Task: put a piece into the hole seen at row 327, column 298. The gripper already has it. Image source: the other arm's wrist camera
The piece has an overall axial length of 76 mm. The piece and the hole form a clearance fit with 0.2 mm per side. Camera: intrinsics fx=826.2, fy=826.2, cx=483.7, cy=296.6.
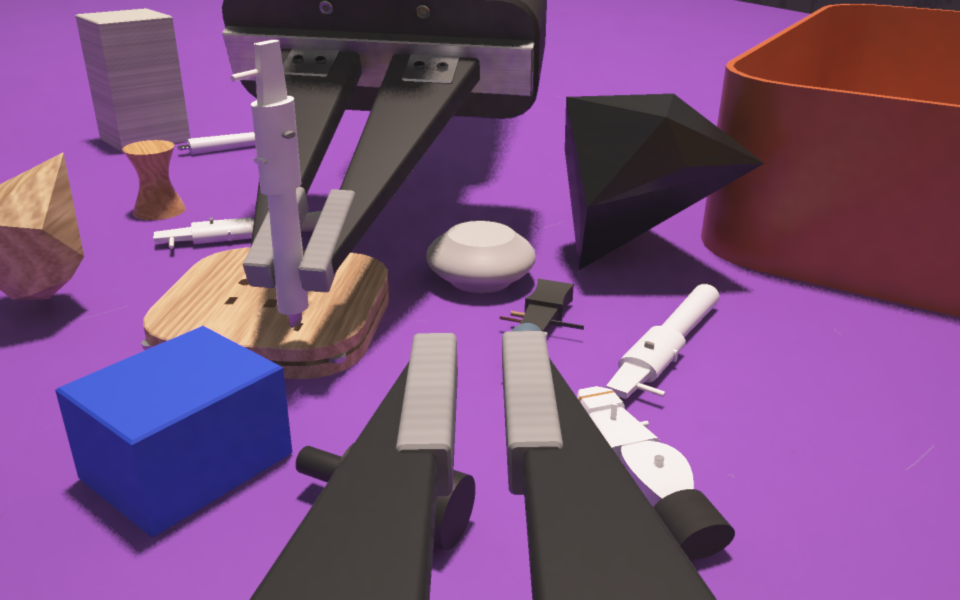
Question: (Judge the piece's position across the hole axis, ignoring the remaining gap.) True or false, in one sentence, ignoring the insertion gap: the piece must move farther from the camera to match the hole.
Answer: True, it must move farther from the camera.
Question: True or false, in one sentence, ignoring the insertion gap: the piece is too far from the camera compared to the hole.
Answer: False, it is not too far from the camera.
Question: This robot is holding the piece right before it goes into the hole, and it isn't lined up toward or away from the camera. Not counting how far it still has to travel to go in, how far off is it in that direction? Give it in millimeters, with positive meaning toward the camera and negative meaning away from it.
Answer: +9.9 mm
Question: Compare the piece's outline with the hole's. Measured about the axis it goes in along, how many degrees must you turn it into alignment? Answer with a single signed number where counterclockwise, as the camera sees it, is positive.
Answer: +28 degrees
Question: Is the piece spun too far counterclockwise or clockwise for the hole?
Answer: Clockwise
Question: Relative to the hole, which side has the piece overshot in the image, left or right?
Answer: Left
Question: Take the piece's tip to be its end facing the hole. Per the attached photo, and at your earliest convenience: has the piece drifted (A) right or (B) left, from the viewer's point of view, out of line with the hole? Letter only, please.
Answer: B
